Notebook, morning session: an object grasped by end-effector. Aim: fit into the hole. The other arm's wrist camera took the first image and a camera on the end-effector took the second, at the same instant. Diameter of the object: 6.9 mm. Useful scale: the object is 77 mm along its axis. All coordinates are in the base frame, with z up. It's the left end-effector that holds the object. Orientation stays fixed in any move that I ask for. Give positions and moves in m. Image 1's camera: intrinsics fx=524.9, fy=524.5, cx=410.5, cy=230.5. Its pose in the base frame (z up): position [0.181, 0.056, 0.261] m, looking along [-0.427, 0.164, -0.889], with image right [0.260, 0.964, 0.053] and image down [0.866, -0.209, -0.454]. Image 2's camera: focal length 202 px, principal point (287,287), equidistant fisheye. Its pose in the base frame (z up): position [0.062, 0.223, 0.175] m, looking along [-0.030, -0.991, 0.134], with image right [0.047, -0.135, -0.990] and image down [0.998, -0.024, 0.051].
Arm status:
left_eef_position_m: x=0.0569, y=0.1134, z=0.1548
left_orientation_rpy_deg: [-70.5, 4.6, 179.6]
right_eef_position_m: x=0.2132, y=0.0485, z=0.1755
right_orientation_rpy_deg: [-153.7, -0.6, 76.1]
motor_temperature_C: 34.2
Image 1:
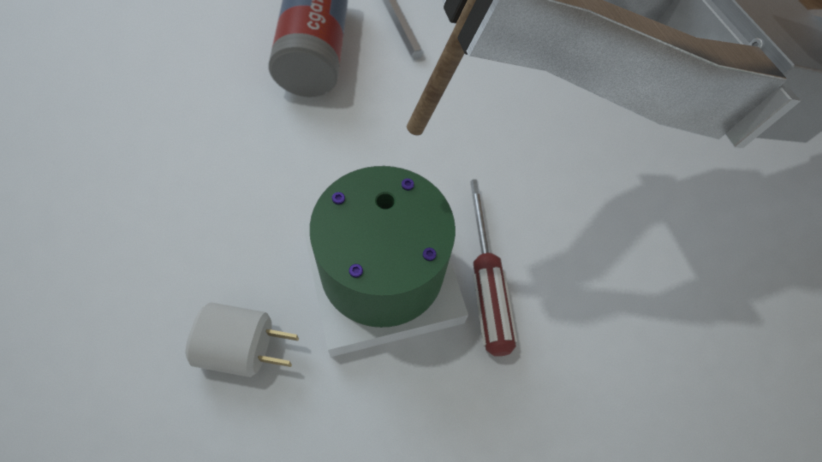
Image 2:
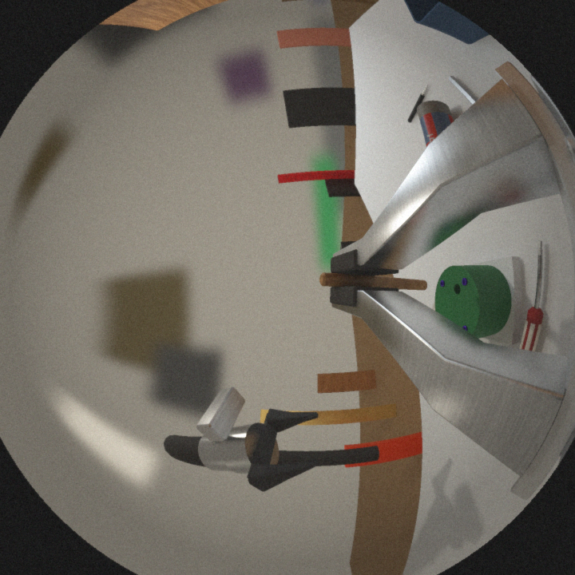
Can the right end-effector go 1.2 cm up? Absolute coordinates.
x=0.2132, y=0.0485, z=0.1875
